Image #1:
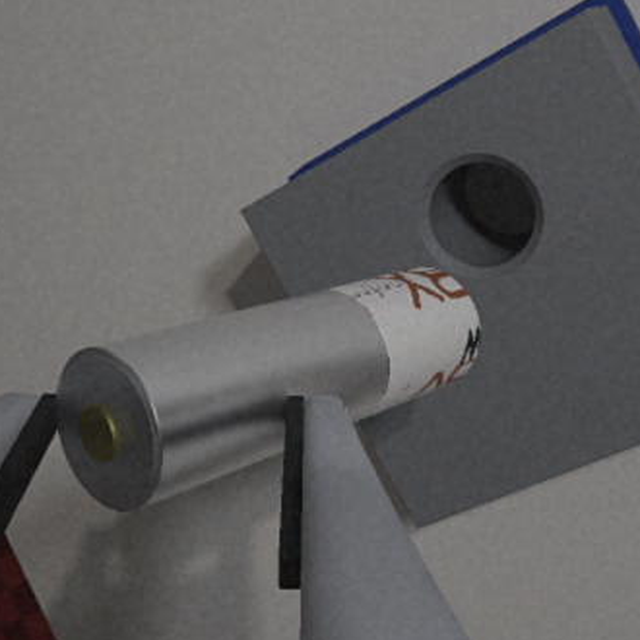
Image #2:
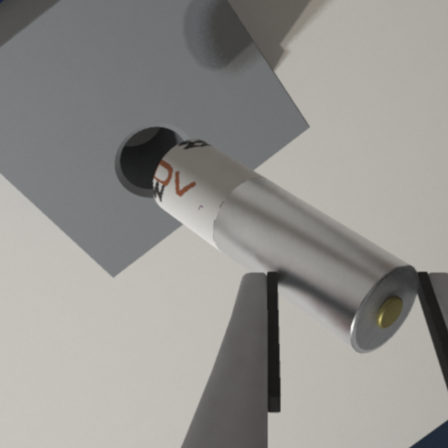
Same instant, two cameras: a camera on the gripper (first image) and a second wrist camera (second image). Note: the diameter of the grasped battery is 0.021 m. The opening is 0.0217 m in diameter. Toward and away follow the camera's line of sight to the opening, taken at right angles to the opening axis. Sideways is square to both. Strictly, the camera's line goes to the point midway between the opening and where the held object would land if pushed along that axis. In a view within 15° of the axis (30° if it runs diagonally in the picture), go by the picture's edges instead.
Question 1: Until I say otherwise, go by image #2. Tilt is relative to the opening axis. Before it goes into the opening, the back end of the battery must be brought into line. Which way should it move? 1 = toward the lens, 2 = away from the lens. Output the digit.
1
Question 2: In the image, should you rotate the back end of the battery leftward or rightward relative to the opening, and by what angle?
Leftward, 18°
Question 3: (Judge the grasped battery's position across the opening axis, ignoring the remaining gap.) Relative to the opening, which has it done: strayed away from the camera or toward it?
toward
